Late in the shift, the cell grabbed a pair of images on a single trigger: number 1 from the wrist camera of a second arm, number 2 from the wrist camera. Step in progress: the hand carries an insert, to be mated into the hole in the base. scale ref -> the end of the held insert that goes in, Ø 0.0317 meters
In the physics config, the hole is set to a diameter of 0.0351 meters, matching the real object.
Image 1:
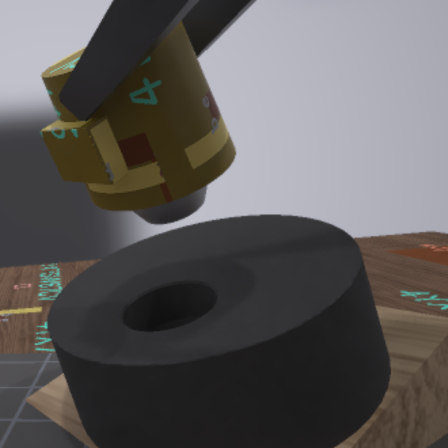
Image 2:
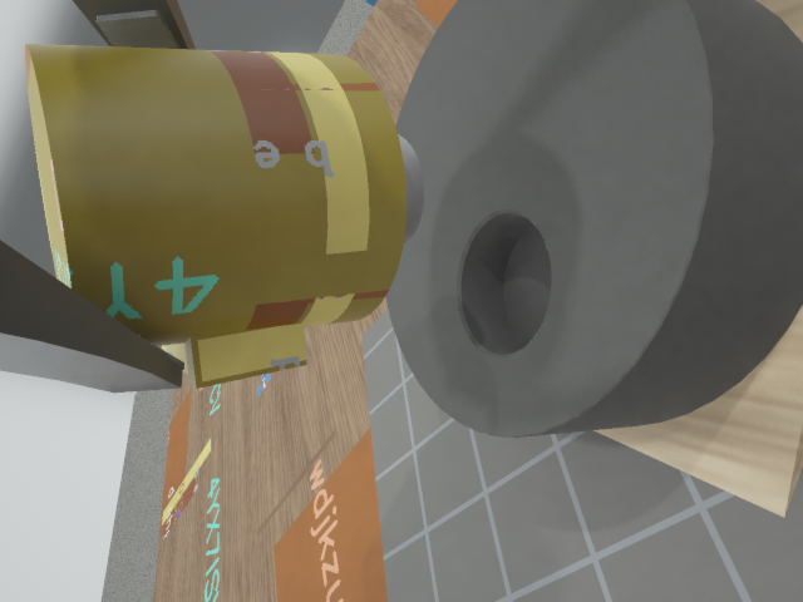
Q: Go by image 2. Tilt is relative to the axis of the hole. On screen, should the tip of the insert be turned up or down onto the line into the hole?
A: down
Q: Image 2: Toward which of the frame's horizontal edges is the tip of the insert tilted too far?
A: Toward the top edge
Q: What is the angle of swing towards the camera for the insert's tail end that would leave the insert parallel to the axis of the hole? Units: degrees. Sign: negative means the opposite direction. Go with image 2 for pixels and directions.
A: -5
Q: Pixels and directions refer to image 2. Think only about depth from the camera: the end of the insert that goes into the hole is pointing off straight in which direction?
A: Away from the camera
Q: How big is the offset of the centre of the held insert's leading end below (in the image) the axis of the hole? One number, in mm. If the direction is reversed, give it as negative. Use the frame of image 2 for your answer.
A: -18.8
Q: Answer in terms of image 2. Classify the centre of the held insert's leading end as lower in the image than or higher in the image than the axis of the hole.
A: higher
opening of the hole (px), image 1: (168,304)
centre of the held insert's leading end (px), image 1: (173,206)
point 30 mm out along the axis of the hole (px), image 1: (143,228)
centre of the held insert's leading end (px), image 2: (392,190)
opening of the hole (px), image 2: (498,283)
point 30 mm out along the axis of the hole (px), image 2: (391,276)
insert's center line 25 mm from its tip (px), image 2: (286,196)
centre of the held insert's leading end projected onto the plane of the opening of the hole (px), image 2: (502,207)
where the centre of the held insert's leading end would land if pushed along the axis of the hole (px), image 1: (197,279)
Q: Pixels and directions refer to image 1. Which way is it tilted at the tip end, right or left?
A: right
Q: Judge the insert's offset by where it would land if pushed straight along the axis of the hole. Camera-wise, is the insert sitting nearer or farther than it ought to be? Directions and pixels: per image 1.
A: farther
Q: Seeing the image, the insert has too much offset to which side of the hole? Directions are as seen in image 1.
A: The right
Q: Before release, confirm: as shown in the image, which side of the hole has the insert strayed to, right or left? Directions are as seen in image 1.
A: Right
